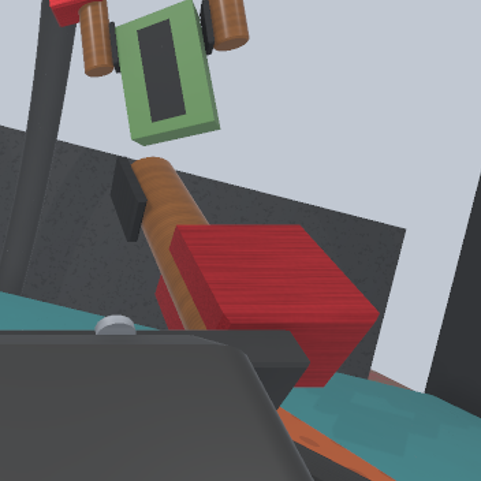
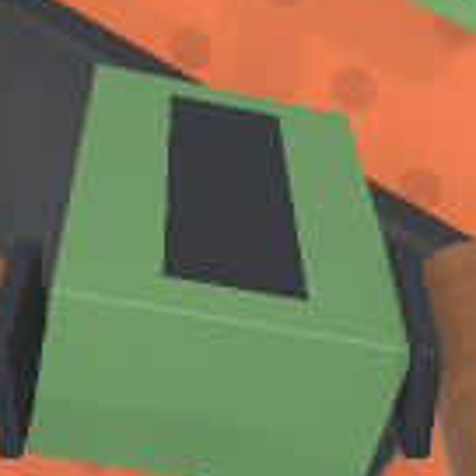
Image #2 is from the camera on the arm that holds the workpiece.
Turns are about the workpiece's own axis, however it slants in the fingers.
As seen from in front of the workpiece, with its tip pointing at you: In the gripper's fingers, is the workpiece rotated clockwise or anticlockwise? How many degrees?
12.9 degrees anticlockwise
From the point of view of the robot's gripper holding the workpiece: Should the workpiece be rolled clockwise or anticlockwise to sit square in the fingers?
Anticlockwise
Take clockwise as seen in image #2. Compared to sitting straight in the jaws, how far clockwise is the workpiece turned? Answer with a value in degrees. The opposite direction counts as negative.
12.9
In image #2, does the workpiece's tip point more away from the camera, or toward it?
Away
